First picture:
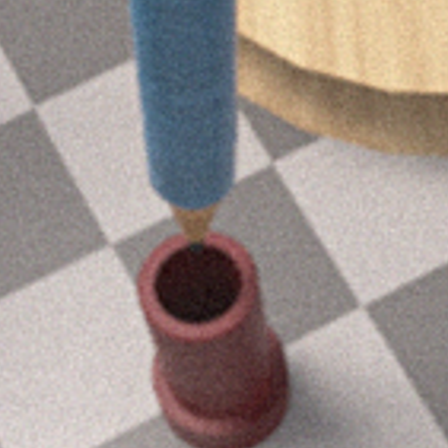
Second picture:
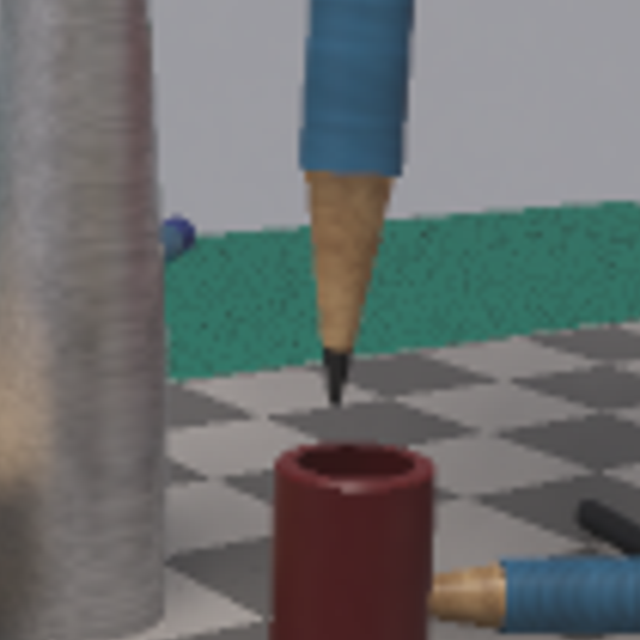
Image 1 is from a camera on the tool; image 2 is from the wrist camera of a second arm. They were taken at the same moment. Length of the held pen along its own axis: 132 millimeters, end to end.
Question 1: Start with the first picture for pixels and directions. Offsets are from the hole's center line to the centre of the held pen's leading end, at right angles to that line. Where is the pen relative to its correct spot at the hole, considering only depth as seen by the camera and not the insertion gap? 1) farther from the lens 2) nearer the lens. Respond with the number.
1

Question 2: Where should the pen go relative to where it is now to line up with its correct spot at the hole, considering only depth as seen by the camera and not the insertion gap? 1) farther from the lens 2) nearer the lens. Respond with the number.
2

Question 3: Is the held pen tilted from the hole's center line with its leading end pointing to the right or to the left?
left

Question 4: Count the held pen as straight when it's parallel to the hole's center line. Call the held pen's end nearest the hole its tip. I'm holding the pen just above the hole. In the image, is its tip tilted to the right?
No

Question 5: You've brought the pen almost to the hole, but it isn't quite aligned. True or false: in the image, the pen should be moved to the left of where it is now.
True

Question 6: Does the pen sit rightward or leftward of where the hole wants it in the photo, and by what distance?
Rightward, 0.8 mm

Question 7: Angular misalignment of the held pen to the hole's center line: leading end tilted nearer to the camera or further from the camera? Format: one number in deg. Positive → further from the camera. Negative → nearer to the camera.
4
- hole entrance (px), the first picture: [197, 283]
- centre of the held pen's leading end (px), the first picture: [196, 248]
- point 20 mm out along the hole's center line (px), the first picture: [178, 207]
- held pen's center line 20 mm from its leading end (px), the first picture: [192, 175]
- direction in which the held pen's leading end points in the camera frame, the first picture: [-0.04, 0.36, 0.93]
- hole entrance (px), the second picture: [355, 462]
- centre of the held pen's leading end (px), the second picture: [334, 405]
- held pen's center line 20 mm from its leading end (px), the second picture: [349, 187]
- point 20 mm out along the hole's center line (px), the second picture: [363, 248]
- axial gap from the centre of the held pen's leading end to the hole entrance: 5.3 mm
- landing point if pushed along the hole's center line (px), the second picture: [332, 461]
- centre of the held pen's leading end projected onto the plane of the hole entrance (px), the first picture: [201, 268]
